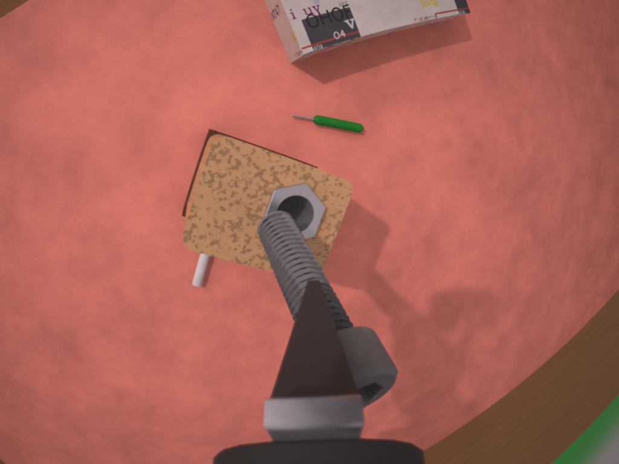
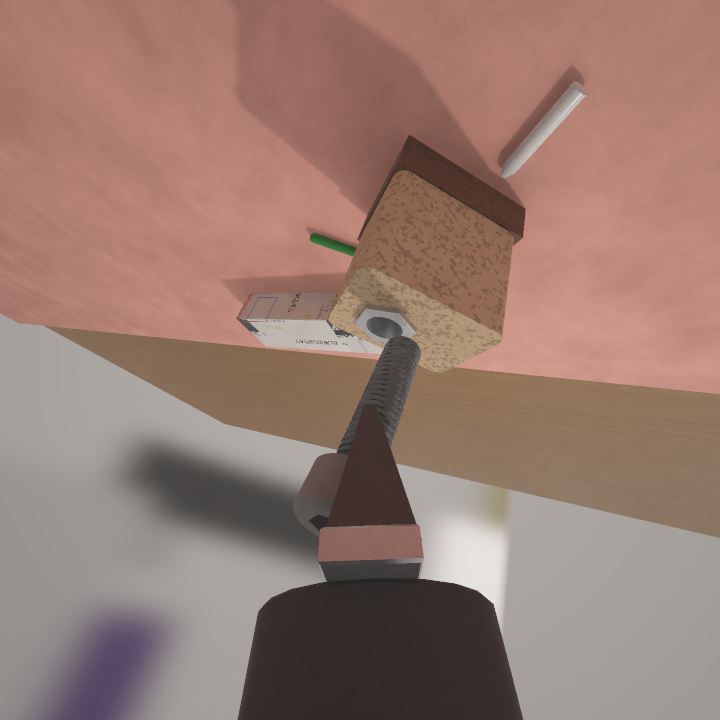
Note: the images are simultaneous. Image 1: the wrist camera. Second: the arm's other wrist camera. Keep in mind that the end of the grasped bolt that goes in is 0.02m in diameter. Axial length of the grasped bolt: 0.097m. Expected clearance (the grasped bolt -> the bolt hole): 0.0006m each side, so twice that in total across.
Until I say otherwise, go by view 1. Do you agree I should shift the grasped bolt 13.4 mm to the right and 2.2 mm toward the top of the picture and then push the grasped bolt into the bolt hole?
Not yet. Swing the grasped bolt's rear end 3.8° to the left and 20.4° toward the top of the picture, pivoting on its tip. Then make that move, and slide it straight in.
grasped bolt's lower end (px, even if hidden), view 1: (275, 226)
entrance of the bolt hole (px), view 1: (295, 214)
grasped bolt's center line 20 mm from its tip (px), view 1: (287, 251)
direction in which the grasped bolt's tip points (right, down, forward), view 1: [-0.35, -0.59, 0.73]
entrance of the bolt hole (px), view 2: (384, 328)
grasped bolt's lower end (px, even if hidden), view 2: (403, 349)
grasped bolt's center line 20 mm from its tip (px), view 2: (393, 374)
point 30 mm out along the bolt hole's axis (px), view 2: (369, 375)
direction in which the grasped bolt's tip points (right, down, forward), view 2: [0.32, -0.63, 0.71]
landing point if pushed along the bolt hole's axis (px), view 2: (407, 332)
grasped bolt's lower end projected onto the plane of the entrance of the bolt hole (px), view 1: (271, 220)
